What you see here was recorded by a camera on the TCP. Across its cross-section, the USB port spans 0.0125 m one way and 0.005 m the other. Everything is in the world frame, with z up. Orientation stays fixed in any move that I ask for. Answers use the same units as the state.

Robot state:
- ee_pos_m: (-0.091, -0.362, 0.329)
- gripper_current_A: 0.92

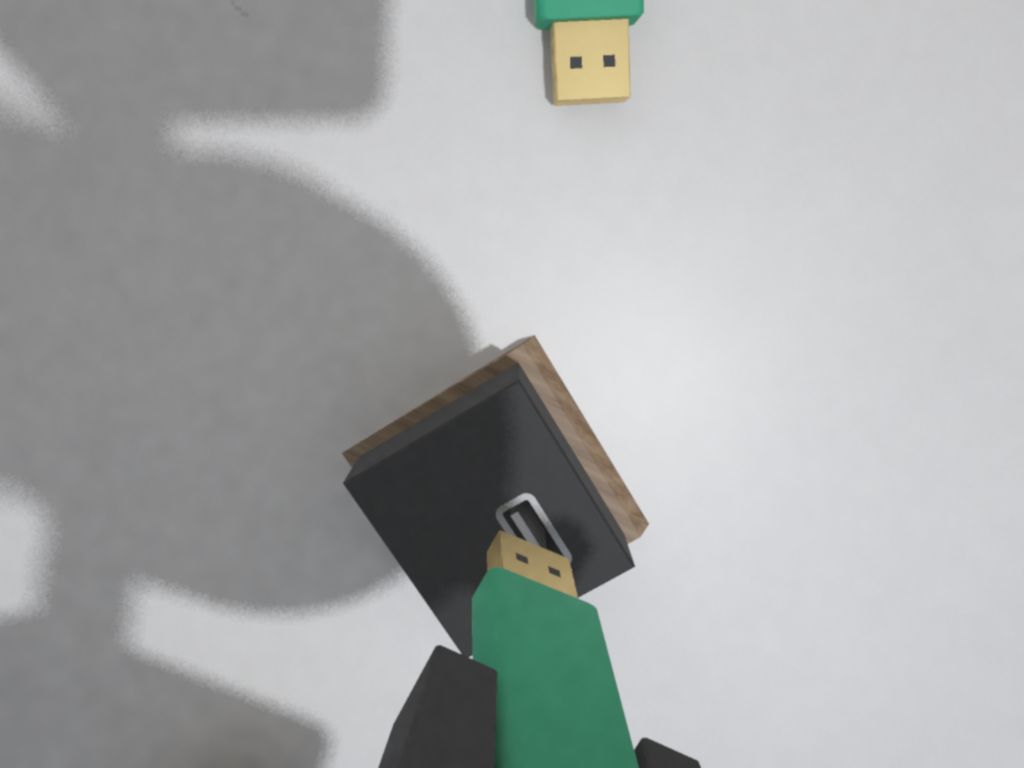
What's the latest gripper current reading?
0.92 A
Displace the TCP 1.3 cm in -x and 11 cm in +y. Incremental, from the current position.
(-0.013, 0.110, 0.000)
